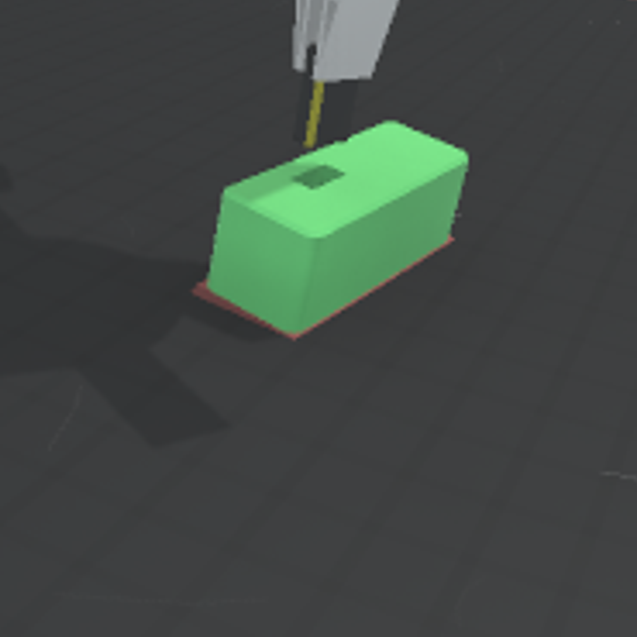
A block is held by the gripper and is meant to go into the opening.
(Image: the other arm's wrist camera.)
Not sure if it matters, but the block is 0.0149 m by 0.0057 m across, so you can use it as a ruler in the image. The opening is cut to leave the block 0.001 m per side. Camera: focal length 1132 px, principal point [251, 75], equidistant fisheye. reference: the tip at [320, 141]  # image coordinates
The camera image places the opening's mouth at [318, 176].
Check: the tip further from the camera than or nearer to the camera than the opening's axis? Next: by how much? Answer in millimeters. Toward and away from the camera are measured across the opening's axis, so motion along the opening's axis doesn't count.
Unclear from this view: somewhere between 3 mm nearer and 7 mm further. I'd look again from closer, or from another side.
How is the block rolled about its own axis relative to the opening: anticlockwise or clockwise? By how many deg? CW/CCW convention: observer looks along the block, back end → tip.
Can't tell exactly from this view: probably between 45 deg clockwise and 16 deg clockwise. I'd look again from closer, or from another side.
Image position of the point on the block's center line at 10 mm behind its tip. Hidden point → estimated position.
[326, 107]
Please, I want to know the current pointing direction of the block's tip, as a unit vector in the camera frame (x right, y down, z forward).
[-0.14, 0.94, 0.32]
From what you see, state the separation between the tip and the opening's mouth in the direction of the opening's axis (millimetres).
9
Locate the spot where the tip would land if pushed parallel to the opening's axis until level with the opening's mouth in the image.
[314, 170]
